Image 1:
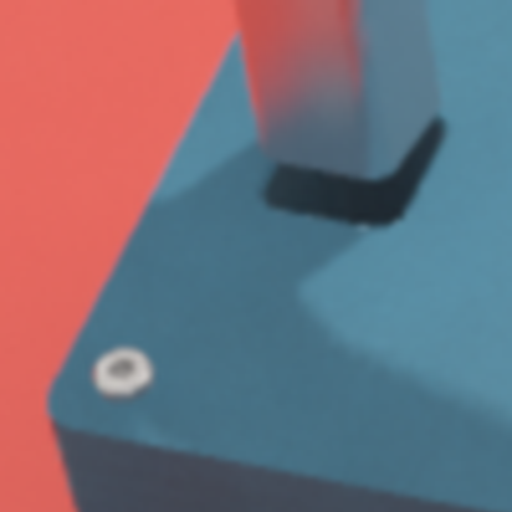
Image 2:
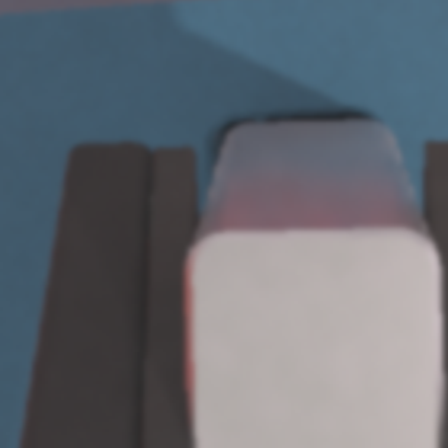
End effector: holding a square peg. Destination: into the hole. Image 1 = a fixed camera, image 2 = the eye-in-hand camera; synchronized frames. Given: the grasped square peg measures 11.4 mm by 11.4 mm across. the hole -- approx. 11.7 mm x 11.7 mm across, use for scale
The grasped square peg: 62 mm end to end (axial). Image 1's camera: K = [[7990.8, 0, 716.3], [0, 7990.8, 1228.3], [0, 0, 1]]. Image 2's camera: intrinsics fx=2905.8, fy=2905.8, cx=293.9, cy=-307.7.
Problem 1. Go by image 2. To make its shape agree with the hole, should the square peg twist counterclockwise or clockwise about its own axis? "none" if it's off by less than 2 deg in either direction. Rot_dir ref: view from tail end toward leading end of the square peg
Counterclockwise
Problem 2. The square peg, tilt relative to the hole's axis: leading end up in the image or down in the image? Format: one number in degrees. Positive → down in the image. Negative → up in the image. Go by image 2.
3
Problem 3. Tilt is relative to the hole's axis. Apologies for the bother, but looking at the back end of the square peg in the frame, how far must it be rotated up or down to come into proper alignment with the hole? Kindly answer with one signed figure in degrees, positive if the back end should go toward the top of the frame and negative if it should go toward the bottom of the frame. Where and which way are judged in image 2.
-3°
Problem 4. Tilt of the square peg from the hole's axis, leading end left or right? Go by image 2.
Left
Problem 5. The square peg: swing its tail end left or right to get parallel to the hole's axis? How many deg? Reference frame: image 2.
Left, 9 deg
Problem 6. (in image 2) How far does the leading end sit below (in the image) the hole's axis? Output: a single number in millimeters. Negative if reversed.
-0.1
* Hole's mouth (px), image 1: [352, 160]
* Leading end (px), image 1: [352, 129]
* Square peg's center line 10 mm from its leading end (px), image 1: [333, 22]
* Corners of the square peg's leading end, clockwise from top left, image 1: [318, 73], [450, 98], [385, 185], [253, 160]
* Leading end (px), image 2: [311, 208]
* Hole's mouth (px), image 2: [301, 203]
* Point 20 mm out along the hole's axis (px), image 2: [250, 257]
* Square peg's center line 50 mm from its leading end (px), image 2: [313, 319]
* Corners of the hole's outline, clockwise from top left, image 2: [208, 122], [380, 110], [395, 286], [222, 296]
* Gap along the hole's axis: 2.4 mm
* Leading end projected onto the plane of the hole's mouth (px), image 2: [316, 202]
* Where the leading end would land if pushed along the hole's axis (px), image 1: [356, 150]
